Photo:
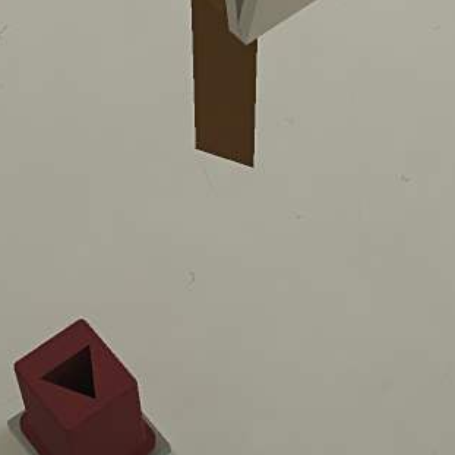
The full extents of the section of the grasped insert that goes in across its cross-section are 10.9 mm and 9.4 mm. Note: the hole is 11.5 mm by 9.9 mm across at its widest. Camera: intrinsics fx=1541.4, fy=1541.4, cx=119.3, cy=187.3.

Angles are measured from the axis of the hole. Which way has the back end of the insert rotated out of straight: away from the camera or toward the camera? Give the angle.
Toward the camera, 3°
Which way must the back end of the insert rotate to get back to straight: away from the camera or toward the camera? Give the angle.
Away from the camera, 3°
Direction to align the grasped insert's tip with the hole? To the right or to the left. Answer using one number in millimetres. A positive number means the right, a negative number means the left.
-32.6
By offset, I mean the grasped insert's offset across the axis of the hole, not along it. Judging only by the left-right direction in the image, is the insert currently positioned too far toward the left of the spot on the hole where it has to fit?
No
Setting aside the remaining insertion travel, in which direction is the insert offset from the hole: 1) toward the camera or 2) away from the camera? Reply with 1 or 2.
2
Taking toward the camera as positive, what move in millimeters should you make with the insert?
23.8 mm
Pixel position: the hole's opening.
(74, 373)
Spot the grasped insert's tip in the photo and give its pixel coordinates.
(231, 145)
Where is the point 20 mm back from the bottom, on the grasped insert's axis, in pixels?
(231, 78)
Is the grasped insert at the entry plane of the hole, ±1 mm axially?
no
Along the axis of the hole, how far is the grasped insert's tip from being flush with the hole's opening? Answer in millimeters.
32.9 mm
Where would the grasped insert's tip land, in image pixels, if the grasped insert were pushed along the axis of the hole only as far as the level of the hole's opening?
(234, 245)
